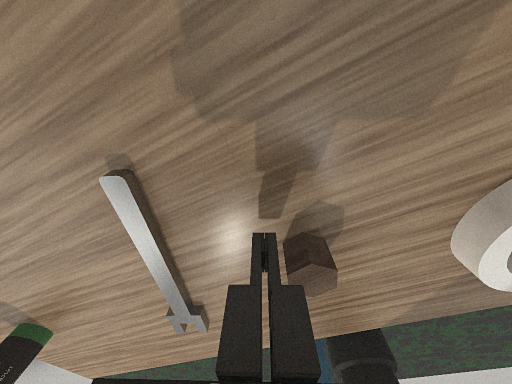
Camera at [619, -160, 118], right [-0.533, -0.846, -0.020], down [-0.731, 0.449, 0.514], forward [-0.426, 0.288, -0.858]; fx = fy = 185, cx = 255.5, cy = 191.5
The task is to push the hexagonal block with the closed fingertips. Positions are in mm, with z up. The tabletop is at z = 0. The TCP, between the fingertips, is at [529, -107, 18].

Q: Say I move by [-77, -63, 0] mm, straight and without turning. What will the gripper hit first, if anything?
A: The hexagonal block

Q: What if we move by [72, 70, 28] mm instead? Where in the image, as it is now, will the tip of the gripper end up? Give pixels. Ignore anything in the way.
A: [93, 247]

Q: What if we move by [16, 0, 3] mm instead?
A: [252, 232]

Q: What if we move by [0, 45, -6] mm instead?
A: [218, 257]
